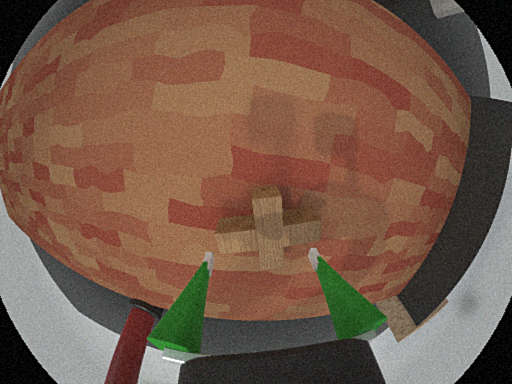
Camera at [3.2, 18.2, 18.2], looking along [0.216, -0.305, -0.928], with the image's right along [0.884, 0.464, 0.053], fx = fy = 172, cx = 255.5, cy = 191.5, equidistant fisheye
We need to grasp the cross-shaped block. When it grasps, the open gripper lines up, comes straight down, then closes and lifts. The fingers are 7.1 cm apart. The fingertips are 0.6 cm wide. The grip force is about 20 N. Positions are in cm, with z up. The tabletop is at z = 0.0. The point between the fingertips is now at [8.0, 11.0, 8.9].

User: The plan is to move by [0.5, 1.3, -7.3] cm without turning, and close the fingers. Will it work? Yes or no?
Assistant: Yes
